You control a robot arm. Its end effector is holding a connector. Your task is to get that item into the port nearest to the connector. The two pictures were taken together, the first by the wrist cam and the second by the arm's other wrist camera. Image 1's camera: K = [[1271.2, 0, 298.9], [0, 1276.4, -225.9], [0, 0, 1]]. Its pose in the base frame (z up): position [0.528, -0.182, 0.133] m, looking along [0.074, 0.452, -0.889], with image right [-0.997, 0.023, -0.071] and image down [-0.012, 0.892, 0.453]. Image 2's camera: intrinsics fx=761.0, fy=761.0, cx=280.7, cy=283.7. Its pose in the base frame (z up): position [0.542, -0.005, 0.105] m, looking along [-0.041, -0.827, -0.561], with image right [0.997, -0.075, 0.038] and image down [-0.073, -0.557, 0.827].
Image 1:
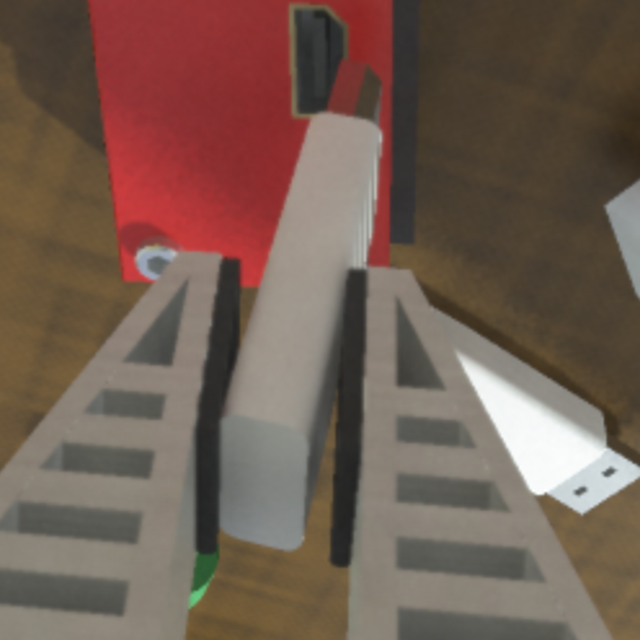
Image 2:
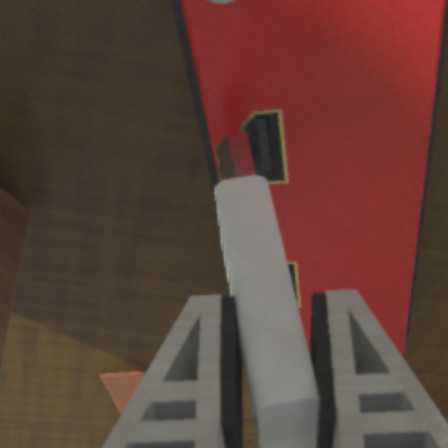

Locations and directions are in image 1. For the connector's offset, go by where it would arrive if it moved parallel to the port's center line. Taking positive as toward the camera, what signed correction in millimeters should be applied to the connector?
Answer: +1.7 mm

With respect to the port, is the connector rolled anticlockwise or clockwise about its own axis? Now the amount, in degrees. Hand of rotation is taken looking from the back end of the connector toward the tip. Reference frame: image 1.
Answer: 3.6 deg clockwise

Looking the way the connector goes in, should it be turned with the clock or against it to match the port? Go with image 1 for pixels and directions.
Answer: Against it

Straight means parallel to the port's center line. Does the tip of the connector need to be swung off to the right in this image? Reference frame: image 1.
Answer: No.

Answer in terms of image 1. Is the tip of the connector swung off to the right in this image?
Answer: Yes.
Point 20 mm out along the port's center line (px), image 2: (268, 253)
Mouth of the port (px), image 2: (264, 149)
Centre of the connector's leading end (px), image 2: (233, 168)
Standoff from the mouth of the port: 5.3 mm

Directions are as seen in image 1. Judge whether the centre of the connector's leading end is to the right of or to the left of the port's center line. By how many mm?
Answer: 4.7 mm right

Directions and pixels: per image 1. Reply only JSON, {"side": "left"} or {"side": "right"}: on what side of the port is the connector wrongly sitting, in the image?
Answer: {"side": "right"}
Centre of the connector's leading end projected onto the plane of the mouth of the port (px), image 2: (233, 142)
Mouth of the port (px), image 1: (319, 62)
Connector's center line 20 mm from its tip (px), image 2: (256, 275)
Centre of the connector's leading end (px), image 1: (359, 111)
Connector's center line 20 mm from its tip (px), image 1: (321, 256)
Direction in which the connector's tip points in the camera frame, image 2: [-0.19, -0.80, 0.57]
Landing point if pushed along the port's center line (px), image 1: (360, 78)
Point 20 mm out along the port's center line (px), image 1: (307, 198)

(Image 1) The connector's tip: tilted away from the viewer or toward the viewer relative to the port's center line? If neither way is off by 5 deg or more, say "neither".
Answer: neither
